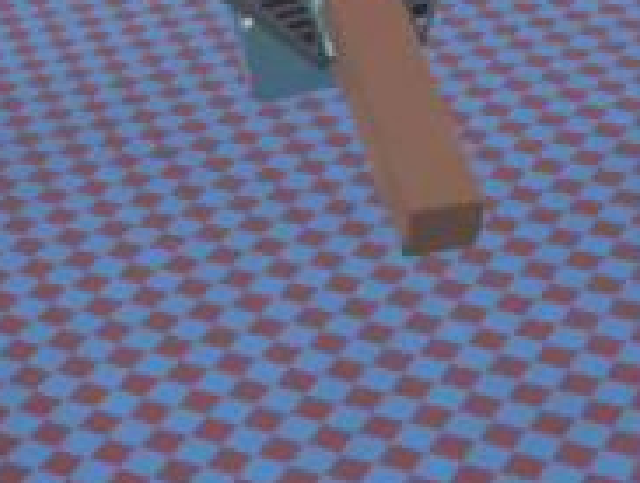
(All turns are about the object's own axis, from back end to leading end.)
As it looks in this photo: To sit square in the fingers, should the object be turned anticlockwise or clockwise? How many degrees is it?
Anticlockwise, 7°
